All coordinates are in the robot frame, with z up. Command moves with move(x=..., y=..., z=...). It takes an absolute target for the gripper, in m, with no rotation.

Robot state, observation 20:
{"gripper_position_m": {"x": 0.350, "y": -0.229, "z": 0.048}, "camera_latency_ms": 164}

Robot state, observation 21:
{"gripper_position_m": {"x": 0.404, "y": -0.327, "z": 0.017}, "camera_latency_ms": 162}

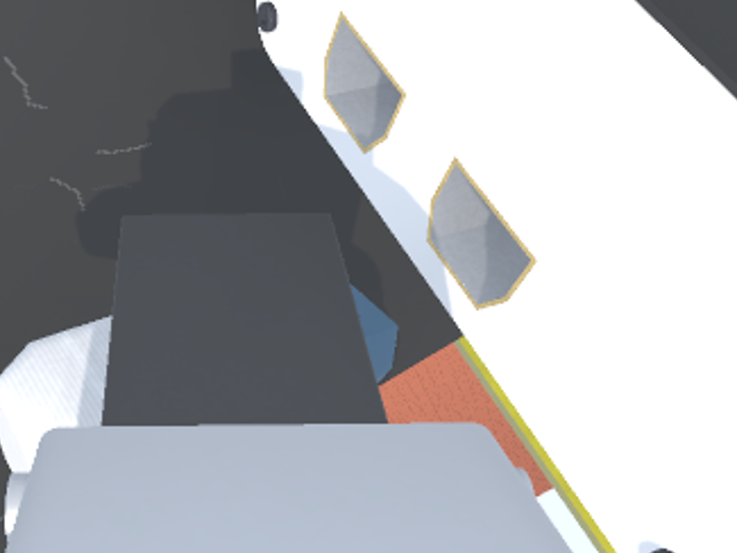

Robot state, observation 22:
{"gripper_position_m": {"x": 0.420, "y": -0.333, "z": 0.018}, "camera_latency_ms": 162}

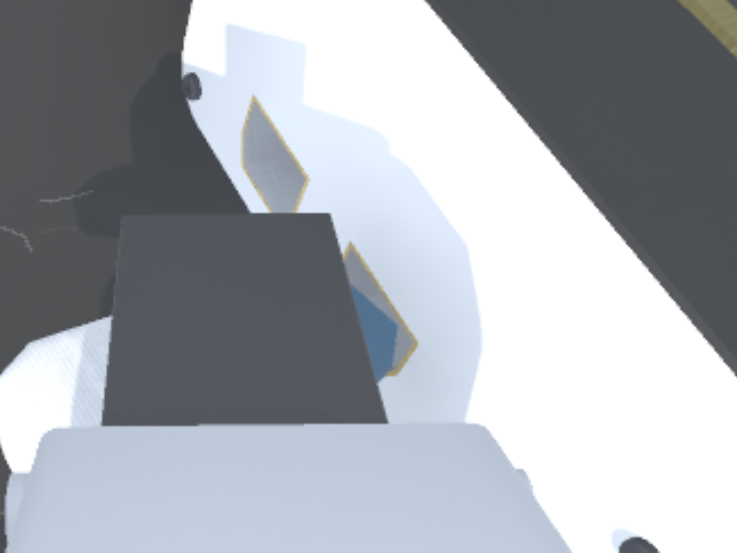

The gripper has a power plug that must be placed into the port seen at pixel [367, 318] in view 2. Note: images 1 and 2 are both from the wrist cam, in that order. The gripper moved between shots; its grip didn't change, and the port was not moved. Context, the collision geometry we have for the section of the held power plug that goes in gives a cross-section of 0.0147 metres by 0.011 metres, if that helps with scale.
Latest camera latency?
162 ms
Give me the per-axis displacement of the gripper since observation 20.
{"x": 0.070, "y": -0.104, "z": -0.030}
